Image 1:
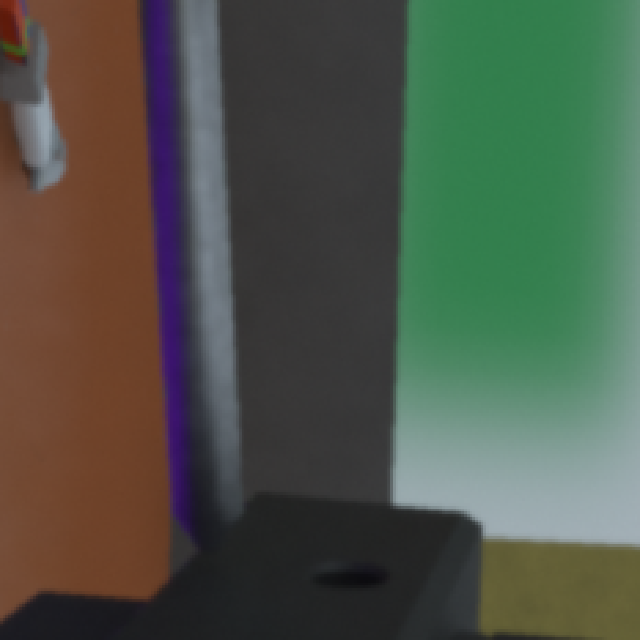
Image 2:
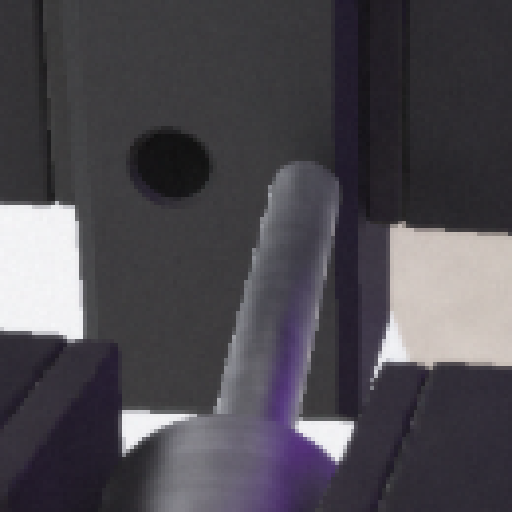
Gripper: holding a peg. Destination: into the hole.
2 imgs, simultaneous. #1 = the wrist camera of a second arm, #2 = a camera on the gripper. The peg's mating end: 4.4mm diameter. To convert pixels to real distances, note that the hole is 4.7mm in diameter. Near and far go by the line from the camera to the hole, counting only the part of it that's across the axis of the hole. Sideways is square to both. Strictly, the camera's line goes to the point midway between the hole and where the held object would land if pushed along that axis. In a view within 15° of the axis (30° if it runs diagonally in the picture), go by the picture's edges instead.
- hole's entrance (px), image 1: (347, 574)
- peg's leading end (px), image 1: (209, 550)
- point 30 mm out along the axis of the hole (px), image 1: (352, 105)
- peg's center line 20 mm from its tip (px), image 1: (191, 239)
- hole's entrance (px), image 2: (171, 167)
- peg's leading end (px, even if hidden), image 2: (309, 174)
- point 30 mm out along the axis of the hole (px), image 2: (56, 368)
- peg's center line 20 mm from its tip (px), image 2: (276, 324)
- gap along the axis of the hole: 0.0010 m
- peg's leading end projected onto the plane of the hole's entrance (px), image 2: (312, 169)
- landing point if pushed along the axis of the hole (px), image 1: (209, 564)

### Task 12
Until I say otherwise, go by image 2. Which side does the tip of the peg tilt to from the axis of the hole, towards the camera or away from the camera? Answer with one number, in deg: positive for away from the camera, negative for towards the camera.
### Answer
-2

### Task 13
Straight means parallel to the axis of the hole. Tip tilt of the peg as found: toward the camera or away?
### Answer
As found, the tip is tilted 2° toward the camera.

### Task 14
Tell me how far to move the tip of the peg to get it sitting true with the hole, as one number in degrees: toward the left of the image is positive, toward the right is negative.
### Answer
-5°

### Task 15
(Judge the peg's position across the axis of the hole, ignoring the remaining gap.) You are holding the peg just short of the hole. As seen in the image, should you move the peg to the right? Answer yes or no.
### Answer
No

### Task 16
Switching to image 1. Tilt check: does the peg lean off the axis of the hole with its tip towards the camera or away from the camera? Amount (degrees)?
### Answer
5° towards

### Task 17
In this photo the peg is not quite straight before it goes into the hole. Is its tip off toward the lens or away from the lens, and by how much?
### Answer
Toward the lens, 5°

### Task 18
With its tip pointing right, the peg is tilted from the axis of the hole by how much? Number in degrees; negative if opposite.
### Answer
2

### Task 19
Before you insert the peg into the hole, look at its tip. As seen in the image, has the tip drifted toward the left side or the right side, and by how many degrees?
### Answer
The right side, 2 degrees
